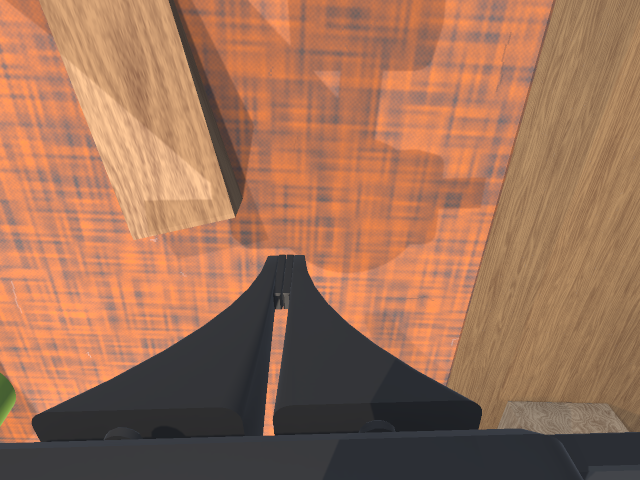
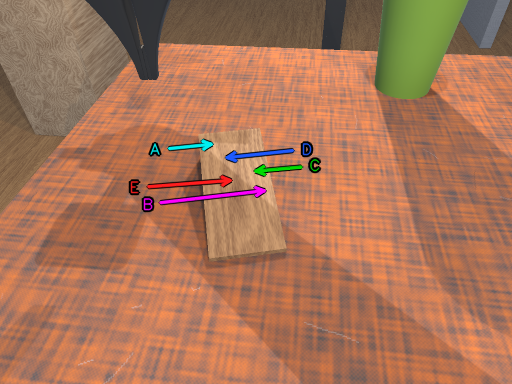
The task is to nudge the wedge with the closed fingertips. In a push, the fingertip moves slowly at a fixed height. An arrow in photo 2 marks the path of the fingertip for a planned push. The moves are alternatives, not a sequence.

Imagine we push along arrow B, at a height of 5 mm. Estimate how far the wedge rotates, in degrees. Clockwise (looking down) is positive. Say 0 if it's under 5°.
-47

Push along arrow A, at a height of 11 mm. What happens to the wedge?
It slides, and turns clockwise by about 15° (seen from above).
